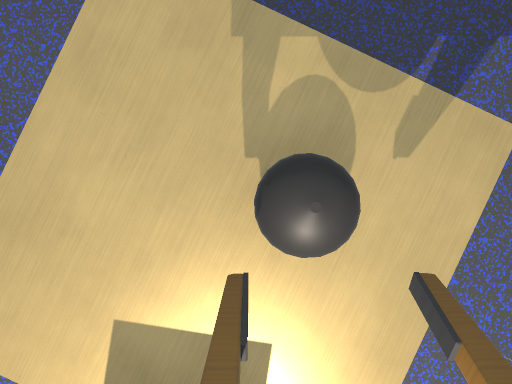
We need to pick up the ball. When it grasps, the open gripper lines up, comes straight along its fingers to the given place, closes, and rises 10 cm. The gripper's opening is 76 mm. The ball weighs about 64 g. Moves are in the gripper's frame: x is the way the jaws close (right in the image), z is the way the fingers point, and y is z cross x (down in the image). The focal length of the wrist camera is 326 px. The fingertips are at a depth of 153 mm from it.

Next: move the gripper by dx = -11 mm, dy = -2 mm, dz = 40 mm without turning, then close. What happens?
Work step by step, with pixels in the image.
Open fingertips: [231, 226] and [364, 226]
Their height above the table: 28 mm
Way in: clear.
The fingers overlap it by 24 mm from their tips.
Width at the pads: 55 mm
Once gripped, the pads press on it about 20° from head-on.
Weight: about 64 g
Center of mass: [305, 205]
The pads can hold that.
Answer: It's held firmly, and lifts cleanly.
